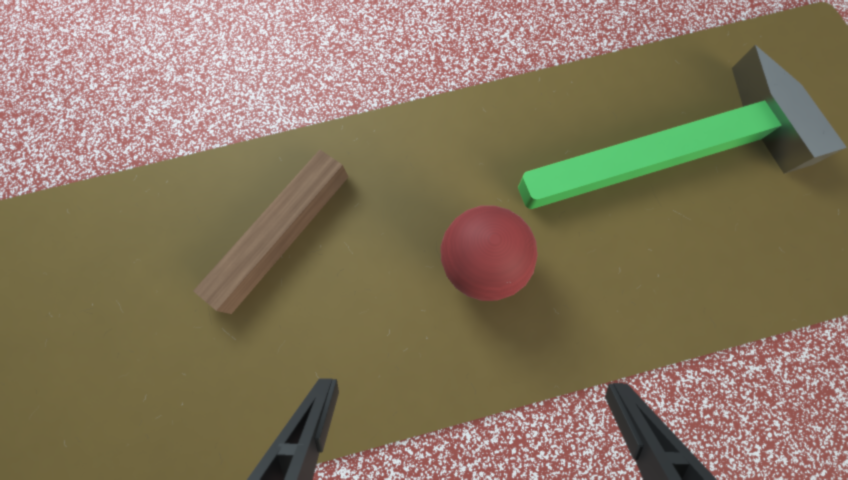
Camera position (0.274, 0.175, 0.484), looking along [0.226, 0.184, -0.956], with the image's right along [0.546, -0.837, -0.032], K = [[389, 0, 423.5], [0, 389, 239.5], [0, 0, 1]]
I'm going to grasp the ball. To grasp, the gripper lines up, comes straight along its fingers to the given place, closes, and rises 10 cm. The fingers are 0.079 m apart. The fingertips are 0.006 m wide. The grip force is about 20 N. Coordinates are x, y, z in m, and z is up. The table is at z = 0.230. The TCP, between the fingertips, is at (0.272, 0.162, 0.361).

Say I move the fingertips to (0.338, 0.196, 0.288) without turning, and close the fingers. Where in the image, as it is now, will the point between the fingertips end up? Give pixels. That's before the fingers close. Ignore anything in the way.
(467, 228)

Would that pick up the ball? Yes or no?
No

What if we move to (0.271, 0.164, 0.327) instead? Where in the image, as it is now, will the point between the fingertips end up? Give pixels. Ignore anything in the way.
(456, 380)

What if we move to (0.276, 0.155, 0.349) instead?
(491, 386)

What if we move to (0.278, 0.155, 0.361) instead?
(499, 383)

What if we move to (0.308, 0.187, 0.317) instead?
(455, 274)

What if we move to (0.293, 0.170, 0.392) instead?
(498, 298)

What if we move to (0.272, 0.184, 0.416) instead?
(383, 333)

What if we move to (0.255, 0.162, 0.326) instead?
(438, 422)

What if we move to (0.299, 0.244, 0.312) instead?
(341, 226)
